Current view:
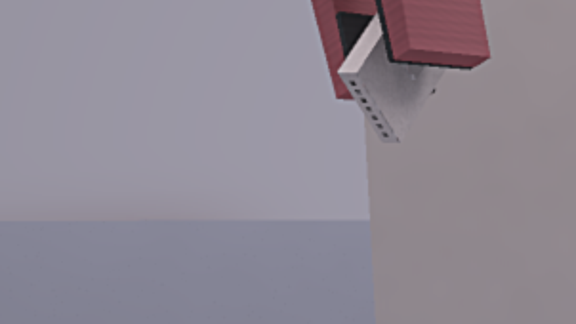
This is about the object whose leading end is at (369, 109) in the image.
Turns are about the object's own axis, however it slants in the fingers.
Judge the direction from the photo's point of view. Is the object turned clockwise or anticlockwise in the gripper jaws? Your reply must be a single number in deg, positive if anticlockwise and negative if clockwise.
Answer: -26
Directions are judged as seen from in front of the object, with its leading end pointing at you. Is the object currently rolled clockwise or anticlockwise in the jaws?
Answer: Clockwise
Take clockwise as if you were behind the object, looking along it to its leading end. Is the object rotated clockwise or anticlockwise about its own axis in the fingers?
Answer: Anticlockwise
